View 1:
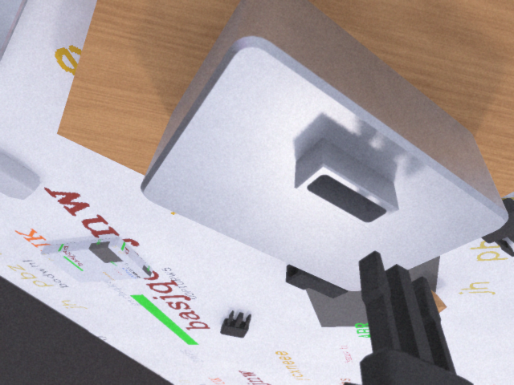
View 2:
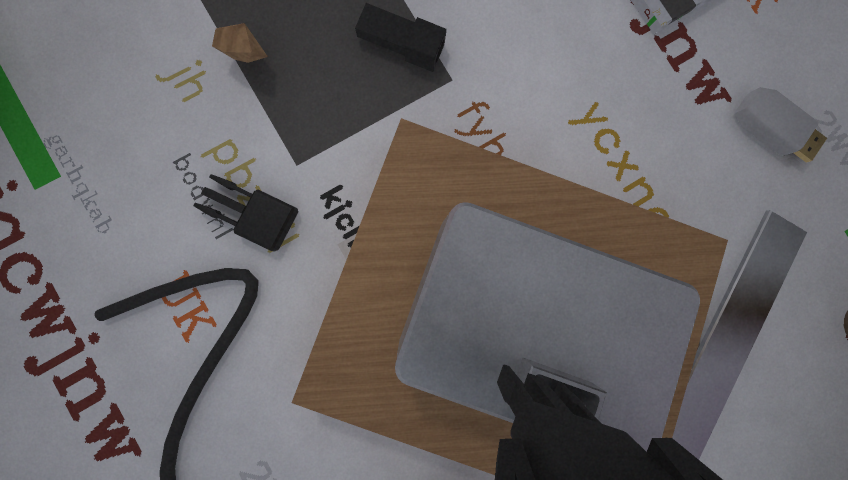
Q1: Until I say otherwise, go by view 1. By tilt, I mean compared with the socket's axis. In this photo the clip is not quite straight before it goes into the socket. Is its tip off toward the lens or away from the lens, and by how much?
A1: Away from the lens, 5°
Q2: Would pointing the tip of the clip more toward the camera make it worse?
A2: No
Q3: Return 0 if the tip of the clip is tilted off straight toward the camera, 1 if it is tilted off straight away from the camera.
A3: 1
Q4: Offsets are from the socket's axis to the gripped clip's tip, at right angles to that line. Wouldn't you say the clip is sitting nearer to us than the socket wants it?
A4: No
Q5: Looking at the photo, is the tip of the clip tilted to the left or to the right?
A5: To the left.
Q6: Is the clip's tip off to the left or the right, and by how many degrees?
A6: The left, 3°
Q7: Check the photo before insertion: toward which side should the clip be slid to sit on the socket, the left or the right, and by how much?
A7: The left, 7.5 mm
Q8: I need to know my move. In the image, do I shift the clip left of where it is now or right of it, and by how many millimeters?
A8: Left of it, 7.5 mm
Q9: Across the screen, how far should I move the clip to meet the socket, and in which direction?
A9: 7.5 mm to the left
